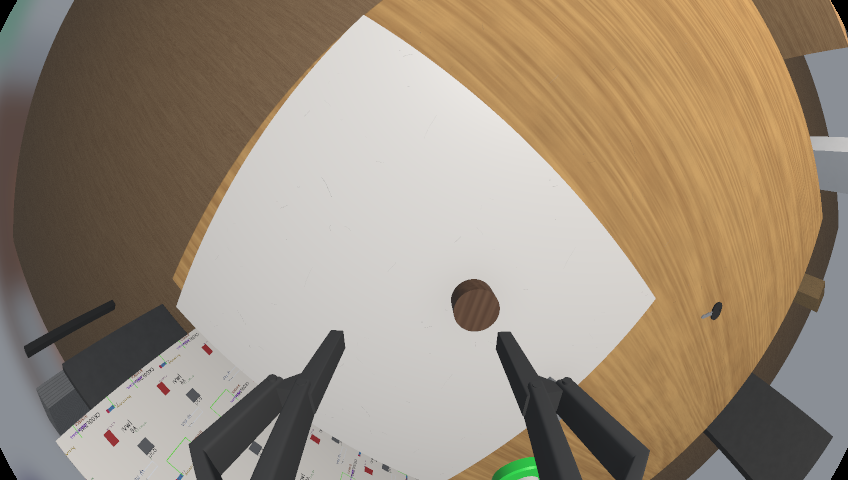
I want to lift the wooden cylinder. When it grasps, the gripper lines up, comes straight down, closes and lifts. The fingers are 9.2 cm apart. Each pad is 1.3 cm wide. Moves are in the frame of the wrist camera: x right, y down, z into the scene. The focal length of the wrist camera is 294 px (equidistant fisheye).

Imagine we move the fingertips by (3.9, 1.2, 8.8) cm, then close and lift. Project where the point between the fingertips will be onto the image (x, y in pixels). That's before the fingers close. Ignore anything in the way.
(465, 321)

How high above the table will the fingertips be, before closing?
1.1 cm

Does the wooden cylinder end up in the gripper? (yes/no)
no

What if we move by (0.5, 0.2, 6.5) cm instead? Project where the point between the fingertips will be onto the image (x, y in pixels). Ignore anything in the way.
(427, 317)

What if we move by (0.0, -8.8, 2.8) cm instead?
(420, 199)

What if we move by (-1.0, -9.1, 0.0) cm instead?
(403, 186)

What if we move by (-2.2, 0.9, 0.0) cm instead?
(384, 356)
